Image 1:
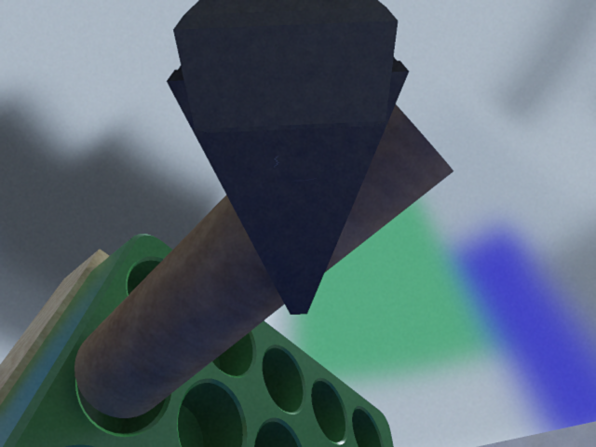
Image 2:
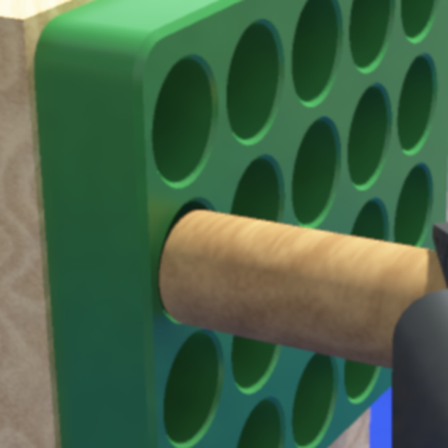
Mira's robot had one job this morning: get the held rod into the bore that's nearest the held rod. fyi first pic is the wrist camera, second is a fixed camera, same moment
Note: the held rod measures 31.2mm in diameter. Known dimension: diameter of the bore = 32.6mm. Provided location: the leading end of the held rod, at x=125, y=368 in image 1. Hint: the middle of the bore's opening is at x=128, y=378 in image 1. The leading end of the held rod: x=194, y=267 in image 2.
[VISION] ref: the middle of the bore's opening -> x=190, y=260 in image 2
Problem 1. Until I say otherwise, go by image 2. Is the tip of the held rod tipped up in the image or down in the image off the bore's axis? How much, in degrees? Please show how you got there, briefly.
Tip at x=194, y=267
50 mm back along its center line: x=351, y=298
If it were straight, that would be at x=361, y=301
The difference has a component of 1.0 px up in the image
At about 3.88 px/mm, that's 1.0 / 3.88 = 0.3 mm
Its tail end leans asin(0.3 / 50) = 0° that way
Answer: 0°
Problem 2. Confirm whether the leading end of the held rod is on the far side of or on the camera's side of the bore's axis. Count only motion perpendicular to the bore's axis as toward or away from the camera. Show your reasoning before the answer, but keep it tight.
Image 2: tip at x=194, y=267, bore at x=190, y=260
Image 1: tip at x=125, y=368, bore at x=128, y=378
Let g be the gap along the axis, d the offset away from image 2's camera, and s the offset downward in image 2
s ≈ 1.6 mm
In image 2 it looks 1.4 mm out along the axis: 0.88 g + 0.47 d = 1.4
In image 1 it looks -3.5 mm across the axis (down is positive): 0.98 d + 0.18 s = -3.5
Solving: g = 3.7 mm, d = -3.9 mm
Answer: Camera's side
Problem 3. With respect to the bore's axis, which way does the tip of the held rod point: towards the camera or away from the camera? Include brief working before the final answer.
If it were straight, the held rod would be seen about 62° from end-on
It's seen about 55° from end-on
Its tail end leans 62 - 55 = 7° towards the camera, so its tip points away from the camera
Answer: Away
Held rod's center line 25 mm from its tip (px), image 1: x=169, y=328
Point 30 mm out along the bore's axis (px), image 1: x=188, y=343
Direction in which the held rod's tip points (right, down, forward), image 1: [-0.70, 0.62, 0.36]
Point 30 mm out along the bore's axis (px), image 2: x=288, y=280
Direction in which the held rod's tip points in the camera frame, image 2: [-0.83, -0.21, 0.51]
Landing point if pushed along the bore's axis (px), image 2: x=182, y=265
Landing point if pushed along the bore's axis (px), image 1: x=118, y=372
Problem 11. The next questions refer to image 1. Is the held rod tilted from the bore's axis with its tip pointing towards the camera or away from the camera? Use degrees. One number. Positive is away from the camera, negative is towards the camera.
1
